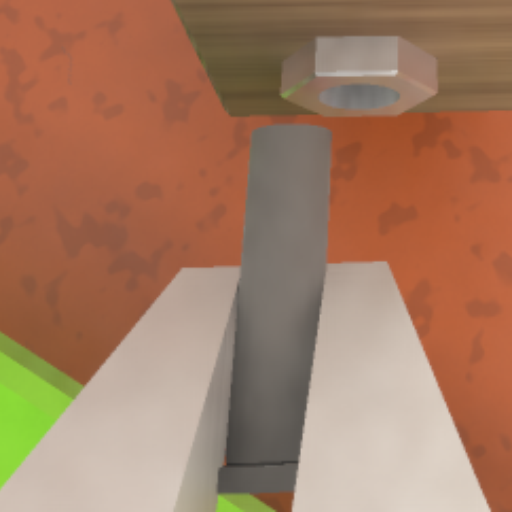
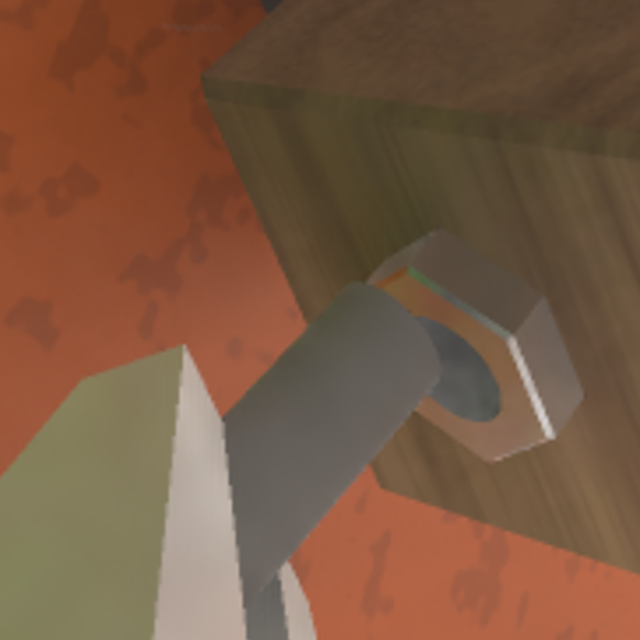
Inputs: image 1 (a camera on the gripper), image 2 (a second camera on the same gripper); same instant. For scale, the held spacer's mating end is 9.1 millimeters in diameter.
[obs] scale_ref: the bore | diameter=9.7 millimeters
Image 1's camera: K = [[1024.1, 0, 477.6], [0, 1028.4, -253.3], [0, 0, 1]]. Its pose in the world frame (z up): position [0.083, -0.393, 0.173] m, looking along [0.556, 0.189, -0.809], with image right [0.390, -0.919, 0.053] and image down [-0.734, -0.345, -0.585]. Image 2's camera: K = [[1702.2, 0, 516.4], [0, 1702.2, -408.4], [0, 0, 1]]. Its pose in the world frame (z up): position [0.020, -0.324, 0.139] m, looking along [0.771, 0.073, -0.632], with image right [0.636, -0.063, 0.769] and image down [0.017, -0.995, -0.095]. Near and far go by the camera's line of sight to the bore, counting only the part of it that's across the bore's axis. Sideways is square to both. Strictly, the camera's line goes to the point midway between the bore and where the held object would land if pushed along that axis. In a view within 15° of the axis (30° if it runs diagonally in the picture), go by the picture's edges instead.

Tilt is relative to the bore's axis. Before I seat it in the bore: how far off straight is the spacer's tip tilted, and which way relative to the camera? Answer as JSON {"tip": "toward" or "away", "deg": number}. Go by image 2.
{"tip": "toward", "deg": 2.2}
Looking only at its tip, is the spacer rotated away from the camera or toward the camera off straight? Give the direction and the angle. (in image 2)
Toward the camera, 2.2°
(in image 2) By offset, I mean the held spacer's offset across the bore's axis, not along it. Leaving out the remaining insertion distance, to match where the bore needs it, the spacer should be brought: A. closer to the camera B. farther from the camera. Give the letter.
B
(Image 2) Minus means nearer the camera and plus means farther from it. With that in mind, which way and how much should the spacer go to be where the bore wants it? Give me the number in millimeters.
+6 mm
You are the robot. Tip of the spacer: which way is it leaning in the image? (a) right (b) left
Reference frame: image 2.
a
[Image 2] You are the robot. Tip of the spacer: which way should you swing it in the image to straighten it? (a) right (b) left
b
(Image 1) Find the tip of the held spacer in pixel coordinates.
(291, 133)
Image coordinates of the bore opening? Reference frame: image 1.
(359, 97)
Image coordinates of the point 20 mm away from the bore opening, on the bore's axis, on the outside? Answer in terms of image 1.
(353, 287)
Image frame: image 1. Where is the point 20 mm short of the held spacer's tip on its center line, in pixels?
(279, 336)
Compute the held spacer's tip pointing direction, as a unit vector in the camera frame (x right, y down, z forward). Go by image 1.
[-0.04, -0.84, 0.54]
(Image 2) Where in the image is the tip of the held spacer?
(390, 334)
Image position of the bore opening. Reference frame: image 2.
(447, 369)
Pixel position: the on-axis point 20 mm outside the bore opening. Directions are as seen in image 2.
(269, 596)
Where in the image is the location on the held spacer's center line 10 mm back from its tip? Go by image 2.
(293, 443)
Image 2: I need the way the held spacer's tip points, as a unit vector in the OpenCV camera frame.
[0.59, -0.41, 0.70]
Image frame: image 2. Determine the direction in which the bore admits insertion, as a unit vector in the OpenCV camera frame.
[0.55, -0.41, 0.73]
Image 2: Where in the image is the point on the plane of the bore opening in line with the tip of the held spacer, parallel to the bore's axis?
(426, 291)
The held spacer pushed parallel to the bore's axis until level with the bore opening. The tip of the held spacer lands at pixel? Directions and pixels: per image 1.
(294, 95)
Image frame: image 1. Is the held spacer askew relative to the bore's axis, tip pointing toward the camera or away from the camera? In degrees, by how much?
Toward, 2.8 degrees
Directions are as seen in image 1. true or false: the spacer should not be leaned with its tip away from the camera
false
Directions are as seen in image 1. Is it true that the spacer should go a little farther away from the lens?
Yes
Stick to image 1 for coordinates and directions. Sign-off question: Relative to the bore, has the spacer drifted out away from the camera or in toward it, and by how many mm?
In toward the camera, 1 mm
